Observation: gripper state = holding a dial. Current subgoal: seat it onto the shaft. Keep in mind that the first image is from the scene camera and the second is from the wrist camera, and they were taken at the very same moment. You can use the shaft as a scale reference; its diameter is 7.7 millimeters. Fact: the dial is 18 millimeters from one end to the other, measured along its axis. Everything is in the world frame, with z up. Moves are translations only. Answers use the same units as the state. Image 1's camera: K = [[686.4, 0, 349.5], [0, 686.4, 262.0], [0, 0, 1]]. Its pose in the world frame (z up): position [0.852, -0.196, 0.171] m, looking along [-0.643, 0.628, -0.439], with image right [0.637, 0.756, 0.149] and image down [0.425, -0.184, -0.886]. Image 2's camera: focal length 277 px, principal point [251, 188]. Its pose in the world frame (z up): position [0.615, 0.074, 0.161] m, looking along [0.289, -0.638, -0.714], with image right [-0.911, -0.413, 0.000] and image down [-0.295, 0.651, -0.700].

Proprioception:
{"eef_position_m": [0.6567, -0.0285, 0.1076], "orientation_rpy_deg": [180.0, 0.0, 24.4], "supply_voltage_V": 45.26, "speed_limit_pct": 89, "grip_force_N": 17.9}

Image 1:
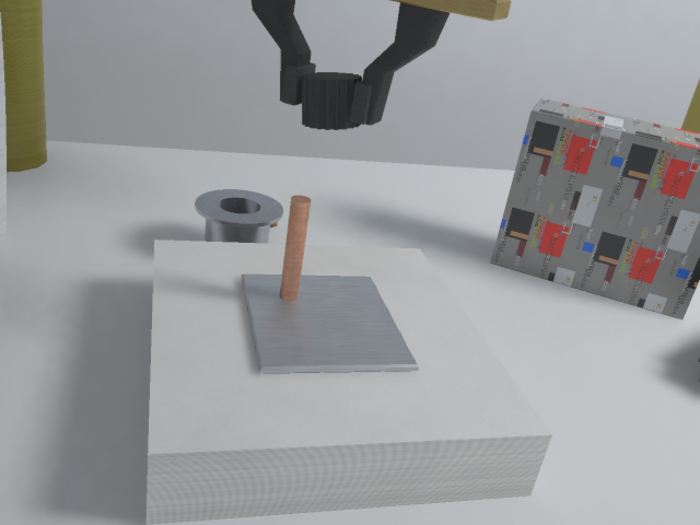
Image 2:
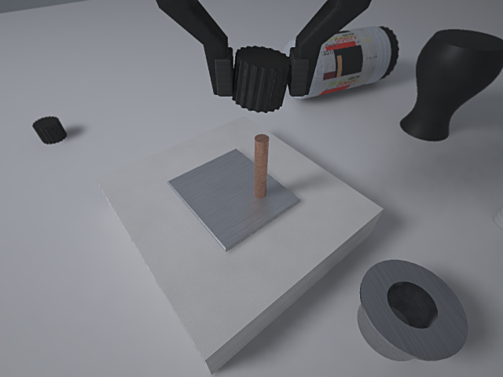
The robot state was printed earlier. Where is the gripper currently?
[0.6567, -0.0285, 0.1076]
